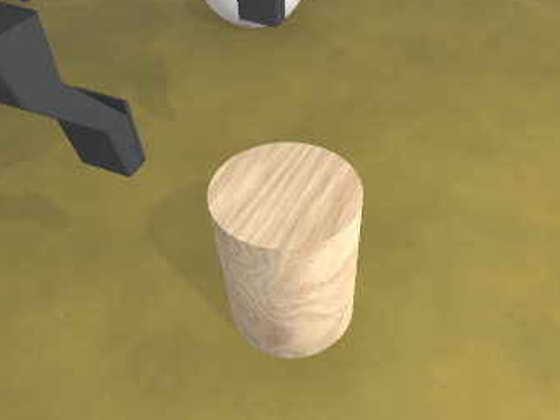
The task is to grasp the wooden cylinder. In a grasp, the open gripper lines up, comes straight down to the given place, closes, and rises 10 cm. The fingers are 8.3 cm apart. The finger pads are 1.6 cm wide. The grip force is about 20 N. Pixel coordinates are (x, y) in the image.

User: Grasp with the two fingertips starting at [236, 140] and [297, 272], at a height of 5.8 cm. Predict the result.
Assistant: A finger hits the wooden cylinder on the way in.
